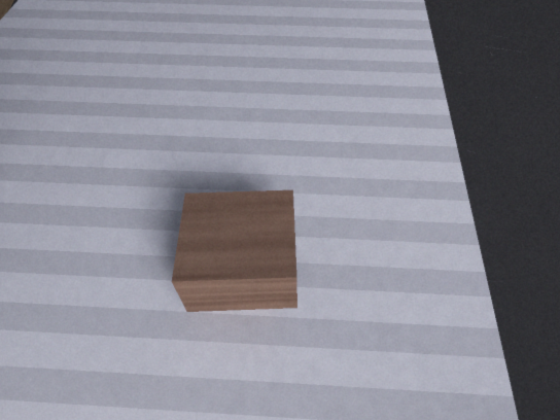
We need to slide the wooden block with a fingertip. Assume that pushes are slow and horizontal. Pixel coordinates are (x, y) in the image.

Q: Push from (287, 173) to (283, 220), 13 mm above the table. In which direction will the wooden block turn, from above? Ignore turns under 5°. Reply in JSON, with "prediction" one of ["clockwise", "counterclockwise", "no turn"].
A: {"prediction": "clockwise"}
